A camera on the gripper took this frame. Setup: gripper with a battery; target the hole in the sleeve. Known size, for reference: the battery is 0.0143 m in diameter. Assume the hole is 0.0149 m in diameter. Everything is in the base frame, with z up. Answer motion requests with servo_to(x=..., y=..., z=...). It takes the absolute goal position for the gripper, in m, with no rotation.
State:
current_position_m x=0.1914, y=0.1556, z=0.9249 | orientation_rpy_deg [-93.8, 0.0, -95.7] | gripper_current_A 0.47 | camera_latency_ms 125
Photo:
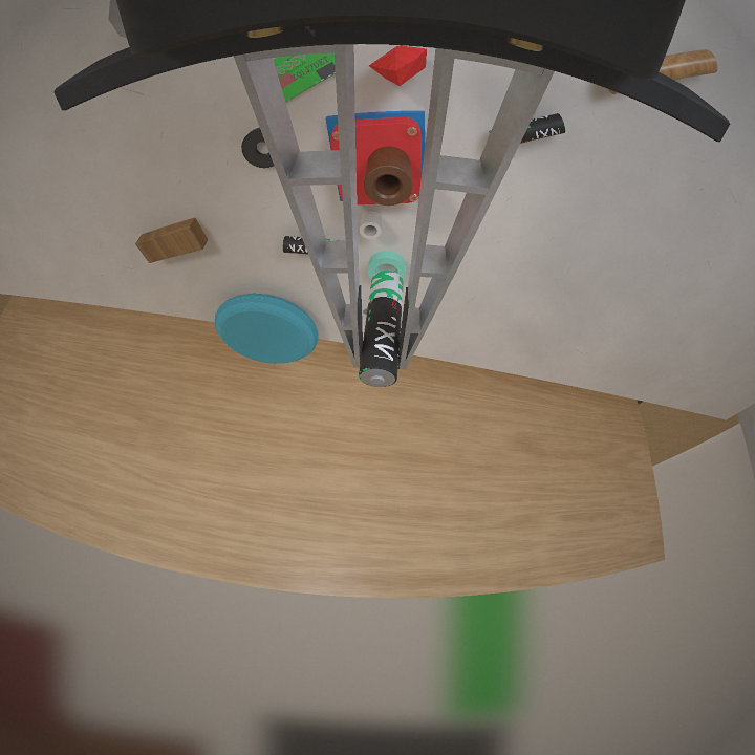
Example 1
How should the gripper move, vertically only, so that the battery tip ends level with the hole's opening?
servo_to(x=0.1914, y=0.1556, z=0.8455)

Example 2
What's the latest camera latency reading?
125 ms

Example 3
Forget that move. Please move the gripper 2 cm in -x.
servo_to(x=0.1714, y=0.1556, z=0.9249)
